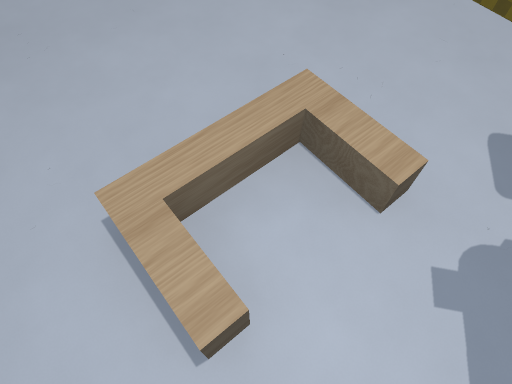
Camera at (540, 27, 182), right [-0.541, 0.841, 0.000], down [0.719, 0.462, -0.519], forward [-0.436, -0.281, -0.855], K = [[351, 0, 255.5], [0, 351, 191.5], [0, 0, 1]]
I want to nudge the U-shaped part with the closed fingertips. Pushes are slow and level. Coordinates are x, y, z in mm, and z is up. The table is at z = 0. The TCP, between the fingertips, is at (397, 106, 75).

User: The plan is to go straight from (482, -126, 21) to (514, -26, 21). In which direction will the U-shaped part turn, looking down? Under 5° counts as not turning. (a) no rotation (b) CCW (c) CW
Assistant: b
